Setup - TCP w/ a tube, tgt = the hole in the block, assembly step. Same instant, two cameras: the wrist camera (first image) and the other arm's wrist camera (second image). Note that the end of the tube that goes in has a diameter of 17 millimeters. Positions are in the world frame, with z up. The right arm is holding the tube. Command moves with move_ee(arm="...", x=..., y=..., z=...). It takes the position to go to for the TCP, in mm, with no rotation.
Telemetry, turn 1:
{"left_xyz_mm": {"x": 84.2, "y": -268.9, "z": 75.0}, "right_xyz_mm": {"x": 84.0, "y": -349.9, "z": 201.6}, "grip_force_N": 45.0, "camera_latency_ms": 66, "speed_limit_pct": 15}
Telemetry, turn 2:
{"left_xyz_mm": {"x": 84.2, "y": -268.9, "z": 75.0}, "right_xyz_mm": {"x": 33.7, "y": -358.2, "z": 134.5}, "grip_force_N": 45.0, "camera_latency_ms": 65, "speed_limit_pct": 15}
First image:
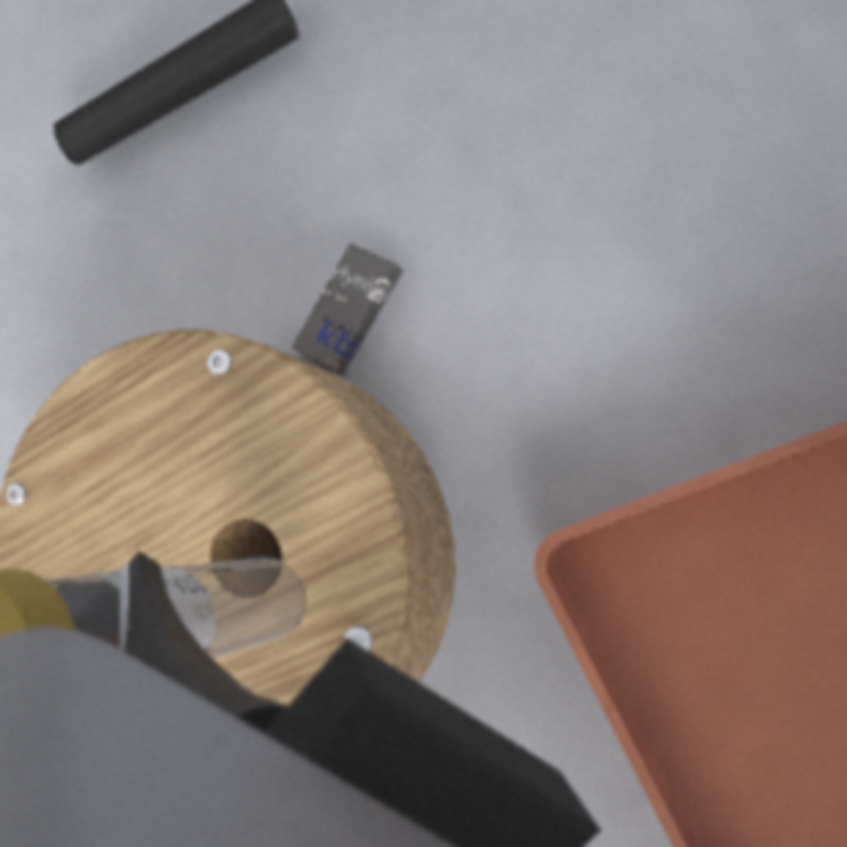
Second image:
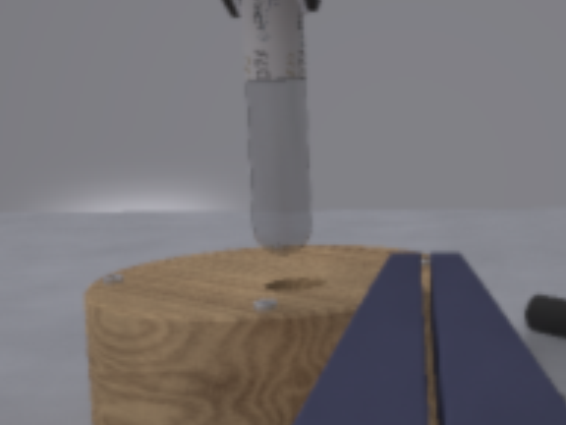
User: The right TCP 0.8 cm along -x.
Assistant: move_ee(arm="right", x=25.7, y=-358.2, z=134.5)
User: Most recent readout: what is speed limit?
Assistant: 15%
